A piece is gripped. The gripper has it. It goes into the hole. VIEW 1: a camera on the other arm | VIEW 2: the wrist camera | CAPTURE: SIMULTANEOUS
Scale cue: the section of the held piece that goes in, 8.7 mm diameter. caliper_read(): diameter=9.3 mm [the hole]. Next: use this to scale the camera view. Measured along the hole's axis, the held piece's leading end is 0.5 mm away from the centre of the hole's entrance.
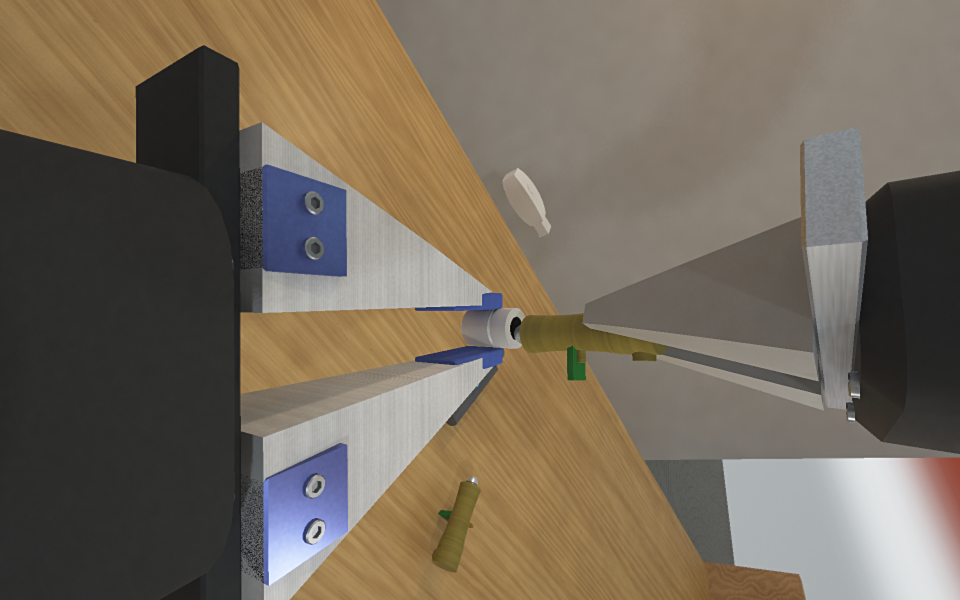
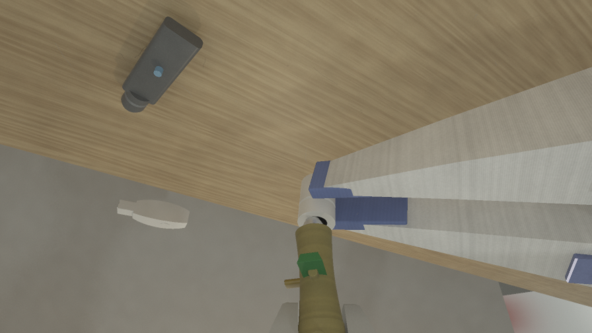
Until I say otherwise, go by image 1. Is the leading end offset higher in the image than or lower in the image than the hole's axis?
Lower
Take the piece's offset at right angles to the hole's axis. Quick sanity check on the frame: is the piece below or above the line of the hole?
Below
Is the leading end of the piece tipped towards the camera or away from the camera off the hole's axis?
Away
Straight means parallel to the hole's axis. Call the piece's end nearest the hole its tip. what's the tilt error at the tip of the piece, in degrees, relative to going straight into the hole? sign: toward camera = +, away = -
-6.1°
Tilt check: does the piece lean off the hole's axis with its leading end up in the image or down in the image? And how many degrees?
3.6° down
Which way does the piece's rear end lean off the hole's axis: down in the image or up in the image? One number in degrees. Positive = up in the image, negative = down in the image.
3.6
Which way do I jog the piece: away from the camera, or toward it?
toward
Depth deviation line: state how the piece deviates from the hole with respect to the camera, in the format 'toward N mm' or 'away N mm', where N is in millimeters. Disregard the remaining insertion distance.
away 1.1 mm
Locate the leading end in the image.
(518, 334)
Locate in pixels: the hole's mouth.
(516, 328)
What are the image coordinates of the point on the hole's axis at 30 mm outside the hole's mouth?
(587, 330)
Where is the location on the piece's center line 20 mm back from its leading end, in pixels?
(561, 332)
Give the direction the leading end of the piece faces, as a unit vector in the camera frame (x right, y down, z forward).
[-0.72, 0.09, 0.69]
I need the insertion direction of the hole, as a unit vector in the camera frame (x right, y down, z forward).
[-0.79, 0.02, 0.61]
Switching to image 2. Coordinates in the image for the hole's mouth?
(316, 222)
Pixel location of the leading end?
(312, 220)
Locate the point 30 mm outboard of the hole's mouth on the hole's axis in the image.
(312, 289)
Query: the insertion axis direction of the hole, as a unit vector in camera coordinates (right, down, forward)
[0.11, -0.69, 0.71]
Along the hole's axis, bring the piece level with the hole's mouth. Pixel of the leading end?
(312, 219)
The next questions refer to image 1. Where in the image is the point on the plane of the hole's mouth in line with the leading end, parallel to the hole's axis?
(517, 334)
